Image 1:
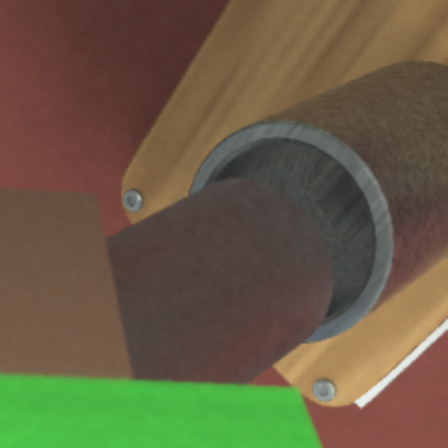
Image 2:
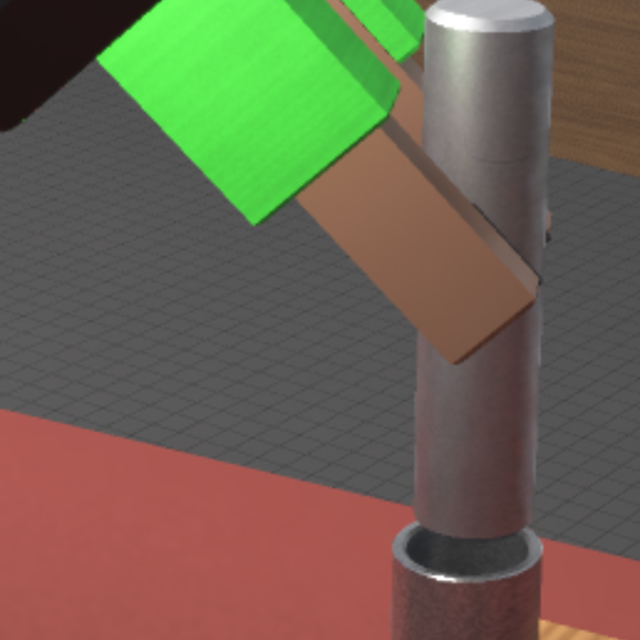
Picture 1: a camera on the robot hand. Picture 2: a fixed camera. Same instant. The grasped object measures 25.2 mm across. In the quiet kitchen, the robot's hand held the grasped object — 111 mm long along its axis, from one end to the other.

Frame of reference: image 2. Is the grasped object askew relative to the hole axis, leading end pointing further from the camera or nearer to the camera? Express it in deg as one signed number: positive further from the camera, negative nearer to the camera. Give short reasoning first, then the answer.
If it were straight, the grasped object would be seen about 63° from end-on
It's seen about 65° from end-on
Its tail end leans 65 - 63 = 2° further from the camera, so its leading end points nearer to the camera
Final answer: -2
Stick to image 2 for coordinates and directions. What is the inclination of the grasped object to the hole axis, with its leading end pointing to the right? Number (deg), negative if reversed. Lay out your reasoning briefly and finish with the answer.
Leading end at (473, 521)
50 mm back along its center line: (480, 298)
If it were straight, that would be at (478, 300)
The difference has a component of 1.9 px to the right
At about 4.96 px/mm, that's 1.9 / 4.96 = 0.4 mm
Its tail end leans asin(0.4 / 50) = 0° that way
Final answer: 0
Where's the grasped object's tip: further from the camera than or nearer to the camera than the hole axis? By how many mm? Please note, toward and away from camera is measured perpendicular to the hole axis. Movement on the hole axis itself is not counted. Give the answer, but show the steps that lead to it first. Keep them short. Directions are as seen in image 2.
Image 2: leading end at (473, 521), hole at (467, 545)
Image 1: leading end at (255, 264), hole at (280, 237)
Let g be the gap along the axis, d the offset away from image 2's camera, and s the offset to the right in image 2
s ≈ 1.1 mm
In image 2 it looks 4.9 mm out along the axis: 0.89 g + 0.46 d = 4.9
In image 1 it looks 1.5 mm across the axis (down is positive): 0.72 d - 0.7 s = 1.5
Solving: g = 3.9 mm, d = 3.2 mm
Final answer: further, 3.2 mm
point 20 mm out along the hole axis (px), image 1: (201, 282)
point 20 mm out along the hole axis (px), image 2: (469, 458)
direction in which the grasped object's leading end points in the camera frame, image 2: [-0.07, 0.93, 0.36]
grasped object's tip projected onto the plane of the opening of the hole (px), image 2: (473, 538)
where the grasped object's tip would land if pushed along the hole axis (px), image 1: (269, 255)
